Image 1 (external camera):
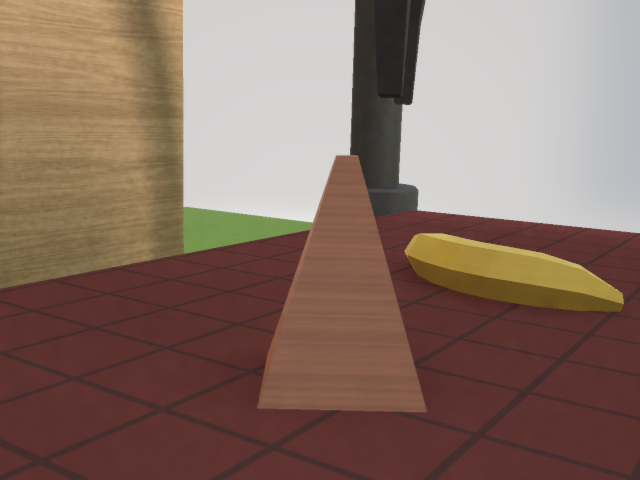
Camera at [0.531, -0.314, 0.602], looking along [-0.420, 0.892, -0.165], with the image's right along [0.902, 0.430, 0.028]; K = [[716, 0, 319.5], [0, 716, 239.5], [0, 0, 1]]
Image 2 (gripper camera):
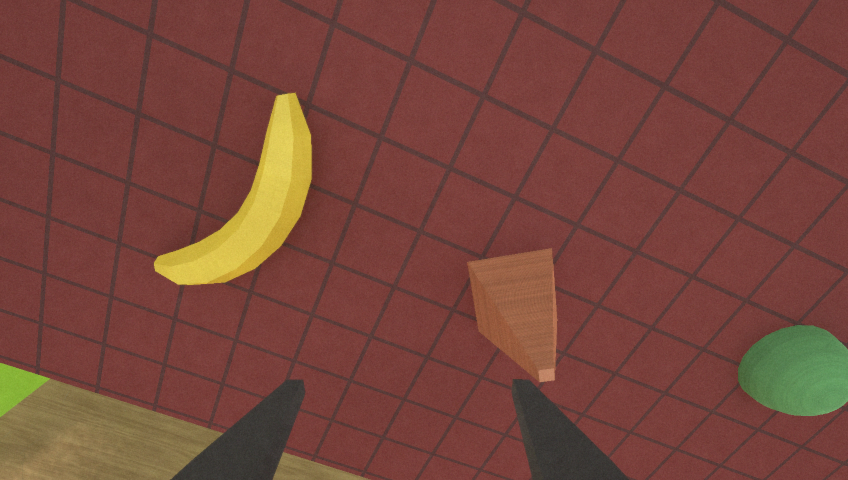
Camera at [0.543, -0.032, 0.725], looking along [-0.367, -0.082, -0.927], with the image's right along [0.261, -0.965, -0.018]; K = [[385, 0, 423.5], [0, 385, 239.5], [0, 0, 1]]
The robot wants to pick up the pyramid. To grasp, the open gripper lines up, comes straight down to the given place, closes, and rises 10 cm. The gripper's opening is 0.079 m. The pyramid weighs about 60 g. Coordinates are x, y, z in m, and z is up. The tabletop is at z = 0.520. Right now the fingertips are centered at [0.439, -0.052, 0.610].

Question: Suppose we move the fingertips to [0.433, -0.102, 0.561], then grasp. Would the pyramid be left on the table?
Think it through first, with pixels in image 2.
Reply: Open fingertips: [428, 345] and [582, 344]
Their height above the table: 0.041 m
Way in: clear.
The fingers overlap it by 0.030 m from their tips.
Width at the pads: 0.024 m
Once gripped, the pads press on it about 15° from head-on.
Weight: about 60 g
Center of mass: [520, 310], 0.008 m horizontally from the middle of where it's gripped
The pads can hold that.
Answer: No

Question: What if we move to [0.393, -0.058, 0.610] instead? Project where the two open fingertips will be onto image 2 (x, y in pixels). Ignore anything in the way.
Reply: [302, 469] and [488, 470]

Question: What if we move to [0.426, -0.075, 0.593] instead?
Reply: [365, 388] and [545, 389]

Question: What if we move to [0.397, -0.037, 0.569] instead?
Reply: [288, 381] and [440, 381]

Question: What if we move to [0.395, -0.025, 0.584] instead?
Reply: [253, 401] and [417, 402]
